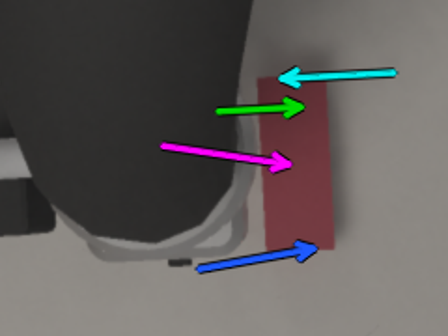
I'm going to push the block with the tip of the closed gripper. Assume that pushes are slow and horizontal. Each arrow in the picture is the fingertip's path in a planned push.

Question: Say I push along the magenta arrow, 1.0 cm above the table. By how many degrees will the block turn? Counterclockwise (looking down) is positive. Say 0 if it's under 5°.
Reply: 0
